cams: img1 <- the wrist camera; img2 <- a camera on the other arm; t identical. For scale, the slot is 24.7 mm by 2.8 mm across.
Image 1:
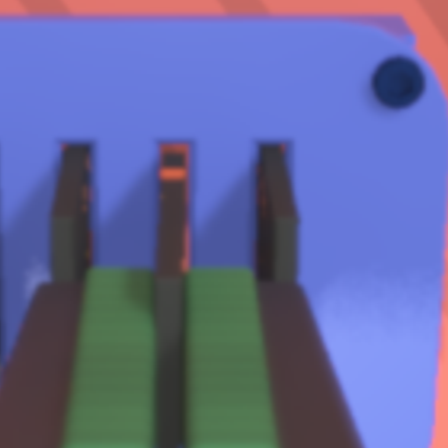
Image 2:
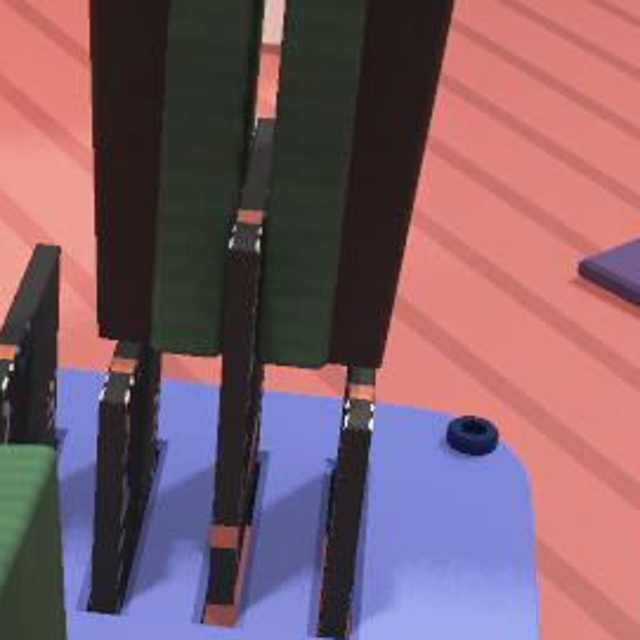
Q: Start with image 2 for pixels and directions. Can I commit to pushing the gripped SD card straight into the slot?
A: Yes. It's lined up and straight, so slide it straight in.
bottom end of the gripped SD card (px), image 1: [173, 271]
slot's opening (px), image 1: [173, 269]
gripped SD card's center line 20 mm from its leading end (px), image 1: [170, 359]
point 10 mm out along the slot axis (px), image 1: [173, 310]
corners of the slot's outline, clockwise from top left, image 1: [159, 146], [188, 146], [187, 386], [159, 386]
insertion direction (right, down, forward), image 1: [0.00, -0.32, 0.95]
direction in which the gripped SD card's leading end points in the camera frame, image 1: [0.02, -0.32, 0.95]
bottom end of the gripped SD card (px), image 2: [234, 520]
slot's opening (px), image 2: [233, 531]
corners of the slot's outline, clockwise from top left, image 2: [231, 451], [262, 455], [235, 622], [200, 619]
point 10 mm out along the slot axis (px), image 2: [241, 432]
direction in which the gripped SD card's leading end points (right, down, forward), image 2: [-0.09, 0.86, 0.50]
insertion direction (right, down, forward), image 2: [-0.10, 0.86, 0.50]
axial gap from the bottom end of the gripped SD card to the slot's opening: 0.1 cm
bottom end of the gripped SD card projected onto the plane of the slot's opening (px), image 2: [233, 530]
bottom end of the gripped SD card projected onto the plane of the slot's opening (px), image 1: [173, 267]
